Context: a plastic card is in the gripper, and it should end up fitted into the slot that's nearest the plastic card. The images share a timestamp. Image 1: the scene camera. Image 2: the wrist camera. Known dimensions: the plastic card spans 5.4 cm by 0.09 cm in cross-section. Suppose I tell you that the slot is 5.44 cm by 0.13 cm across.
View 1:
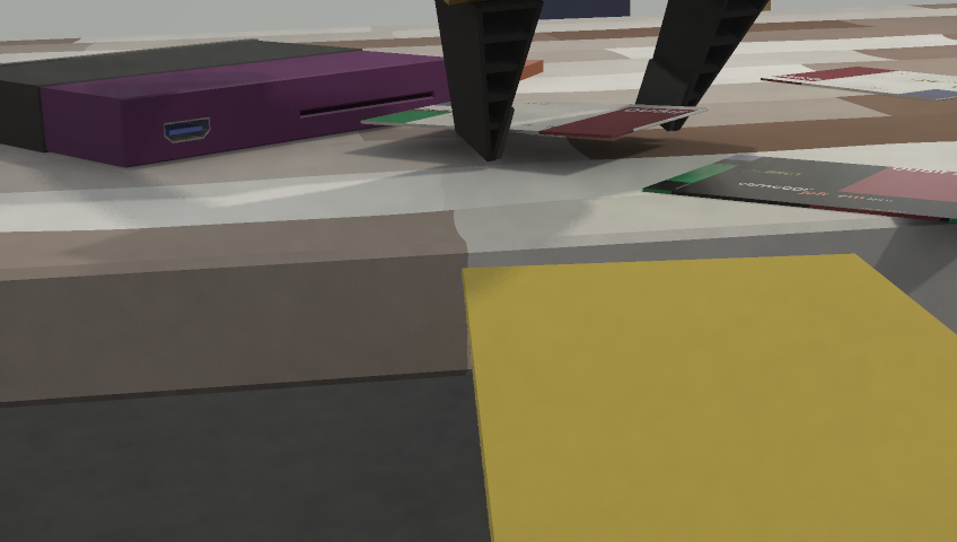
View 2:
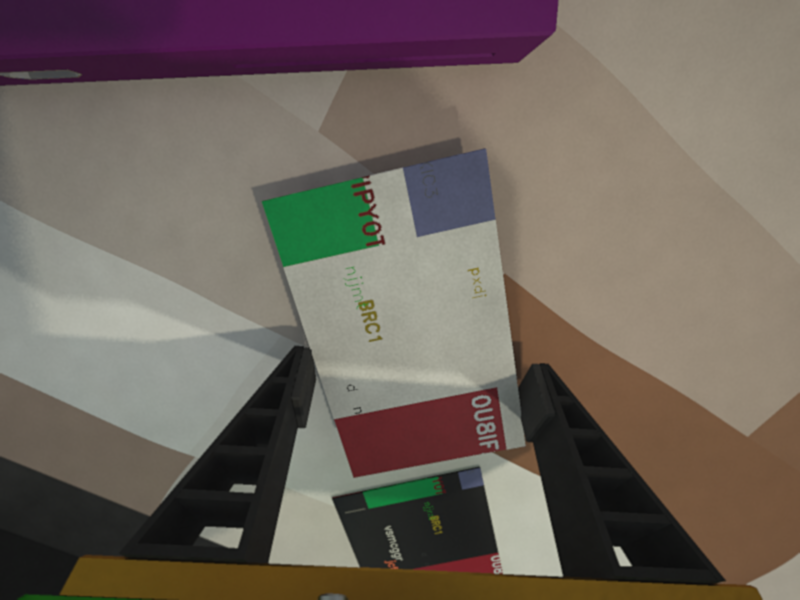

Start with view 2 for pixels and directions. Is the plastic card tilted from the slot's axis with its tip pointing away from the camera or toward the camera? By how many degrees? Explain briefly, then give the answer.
If it were straight, the plastic card would be seen about 91° from end-on
It's seen about 89° from end-on
Its tail end leans 91 - 89 = 2° toward the camera, so its tip points away from the camera
Final answer: Away, 2 degrees

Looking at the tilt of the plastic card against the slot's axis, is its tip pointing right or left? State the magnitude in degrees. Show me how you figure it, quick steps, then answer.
Tip at (371, 174)
50 mm back along its center line: (414, 360)
If it were straight, that would be at (383, 362)
The difference has a component of 30.9 px right
At about 3.57 px/mm, that's 30.9 / 3.57 = 8.7 mm
Its tail end leans asin(8.7 / 50) = 10° that way, so its tip points left
Final answer: Left, 10 degrees

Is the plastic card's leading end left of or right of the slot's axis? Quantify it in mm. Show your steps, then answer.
Tip at (371, 174), slot at (364, 60)
Gap along the axis ≈ 23.0 mm
Pushed straight in, it lands at (364, 60)
Its miss has a component of 0.0 px right
Scale that way ≈ 4.7 px/mm
Offset = 0.0 / 4.7 = 0.0 mm
Final answer: 0.0 mm
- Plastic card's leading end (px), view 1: (417, 109)
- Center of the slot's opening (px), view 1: (369, 103)
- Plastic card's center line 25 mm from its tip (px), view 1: (482, 113)
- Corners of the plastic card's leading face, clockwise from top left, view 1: (363, 119), (466, 97), (467, 100), (363, 123)
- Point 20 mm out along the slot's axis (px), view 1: (411, 108)
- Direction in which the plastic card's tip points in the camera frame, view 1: [-0.81, -0.10, 0.58]
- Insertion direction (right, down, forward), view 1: [-0.69, -0.16, 0.70]
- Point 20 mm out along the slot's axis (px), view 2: (370, 161)
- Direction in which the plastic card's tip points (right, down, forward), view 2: [-0.22, -0.92, -0.32]
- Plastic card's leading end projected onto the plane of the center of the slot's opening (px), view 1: (369, 104)
